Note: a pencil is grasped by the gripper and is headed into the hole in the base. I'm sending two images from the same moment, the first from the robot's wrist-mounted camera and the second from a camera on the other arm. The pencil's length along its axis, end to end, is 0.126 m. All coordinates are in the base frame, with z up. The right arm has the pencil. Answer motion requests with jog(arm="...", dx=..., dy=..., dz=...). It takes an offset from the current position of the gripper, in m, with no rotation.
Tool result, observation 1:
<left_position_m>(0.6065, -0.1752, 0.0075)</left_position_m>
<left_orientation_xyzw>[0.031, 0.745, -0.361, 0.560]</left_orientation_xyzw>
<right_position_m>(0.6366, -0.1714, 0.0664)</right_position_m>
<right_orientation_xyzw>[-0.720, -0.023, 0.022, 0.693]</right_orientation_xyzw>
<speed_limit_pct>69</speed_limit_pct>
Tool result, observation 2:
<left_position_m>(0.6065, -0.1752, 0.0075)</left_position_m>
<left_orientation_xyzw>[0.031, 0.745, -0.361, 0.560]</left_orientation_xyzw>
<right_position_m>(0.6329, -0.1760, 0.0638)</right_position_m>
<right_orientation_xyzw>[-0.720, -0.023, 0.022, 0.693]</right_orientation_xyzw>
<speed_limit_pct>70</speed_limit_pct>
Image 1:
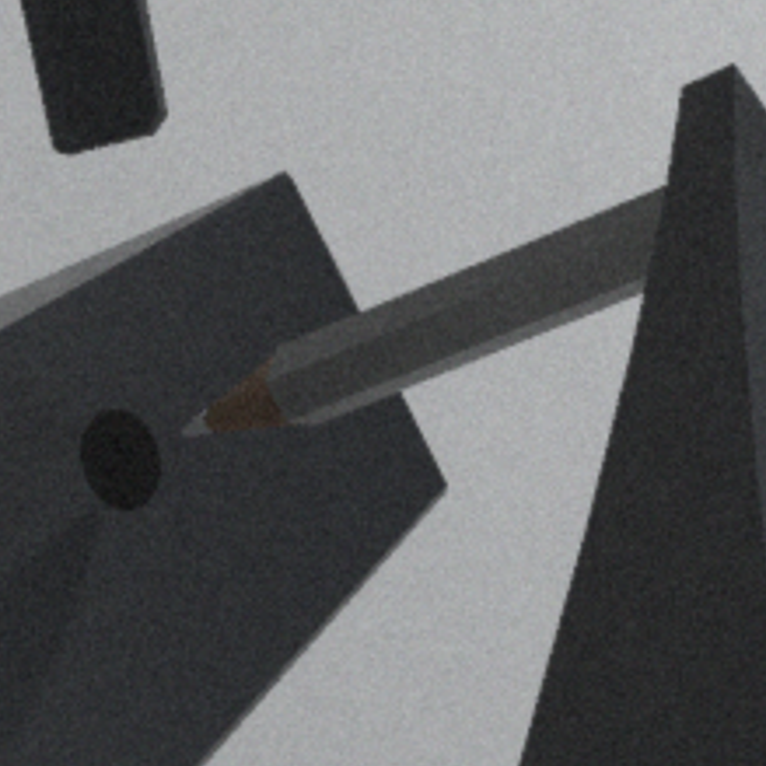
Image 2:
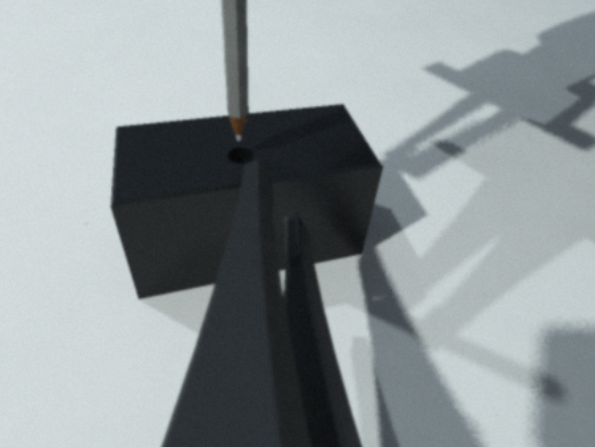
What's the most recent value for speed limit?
70%

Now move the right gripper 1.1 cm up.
jog(arm="right", dx=0.0000, dy=0.0000, dz=0.0110)
